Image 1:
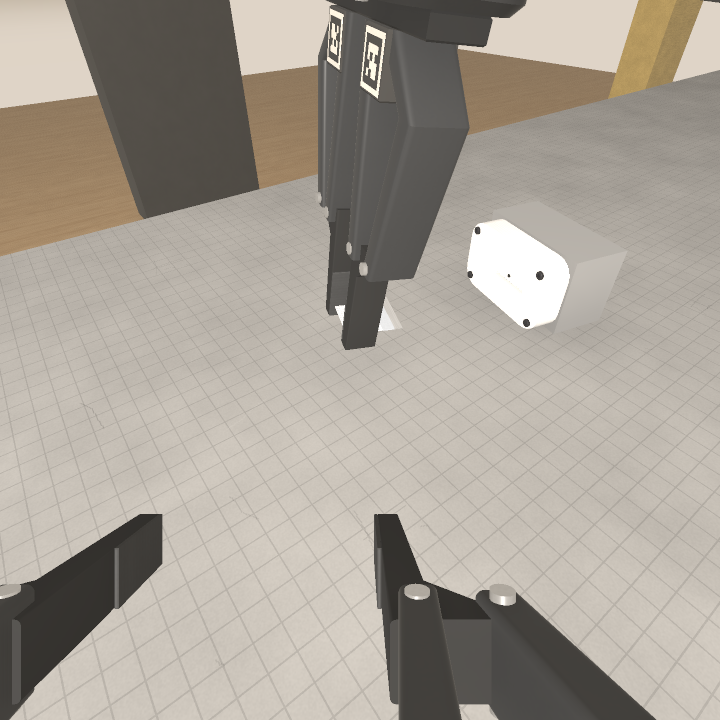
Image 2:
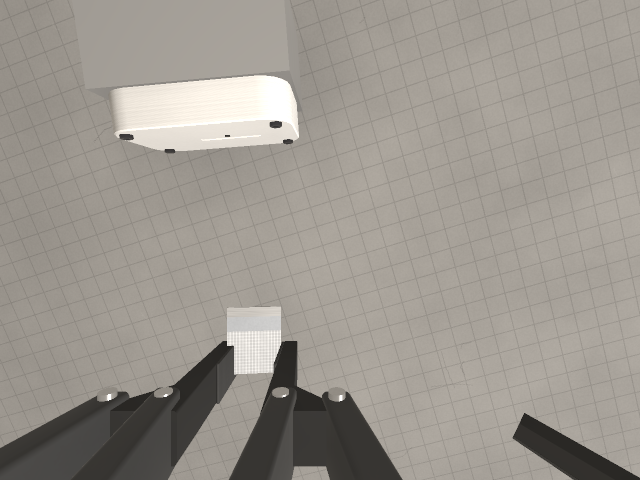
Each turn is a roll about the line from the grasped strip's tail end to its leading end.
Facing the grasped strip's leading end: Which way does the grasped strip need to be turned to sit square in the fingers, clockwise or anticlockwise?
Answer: Clockwise

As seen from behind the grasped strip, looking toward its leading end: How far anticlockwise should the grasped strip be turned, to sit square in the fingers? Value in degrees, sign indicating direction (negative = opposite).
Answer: 6

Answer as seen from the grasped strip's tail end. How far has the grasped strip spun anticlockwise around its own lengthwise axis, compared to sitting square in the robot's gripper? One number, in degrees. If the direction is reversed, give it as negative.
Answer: -6

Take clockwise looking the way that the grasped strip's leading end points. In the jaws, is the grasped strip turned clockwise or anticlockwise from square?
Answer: Clockwise
